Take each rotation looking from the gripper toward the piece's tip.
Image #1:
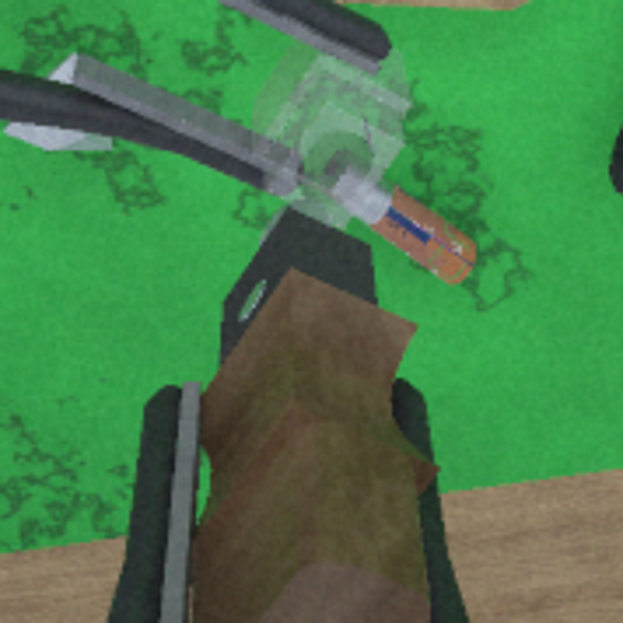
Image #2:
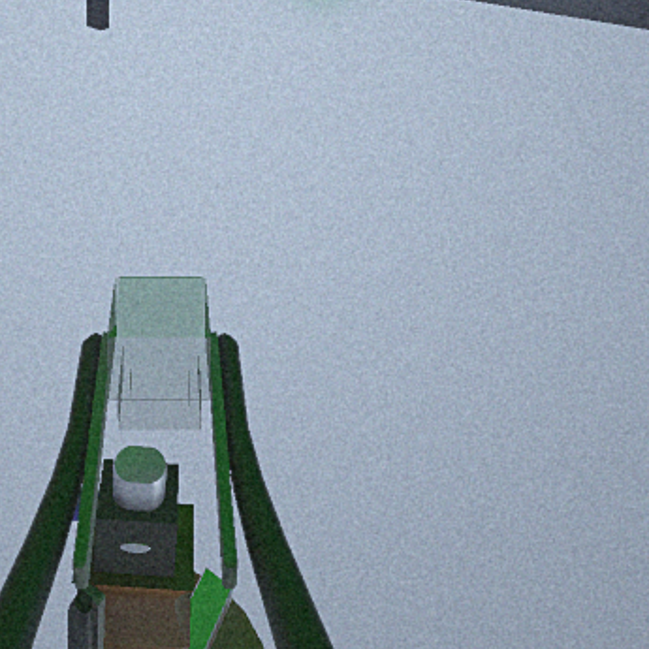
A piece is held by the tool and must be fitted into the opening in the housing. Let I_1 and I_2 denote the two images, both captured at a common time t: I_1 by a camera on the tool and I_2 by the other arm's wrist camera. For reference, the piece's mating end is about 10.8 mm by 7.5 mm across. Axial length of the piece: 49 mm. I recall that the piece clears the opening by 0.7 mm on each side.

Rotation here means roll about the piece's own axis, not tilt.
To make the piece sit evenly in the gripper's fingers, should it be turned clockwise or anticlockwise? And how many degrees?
31° anticlockwise

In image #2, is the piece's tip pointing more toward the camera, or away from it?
Toward

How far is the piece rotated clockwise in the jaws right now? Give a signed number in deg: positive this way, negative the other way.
31
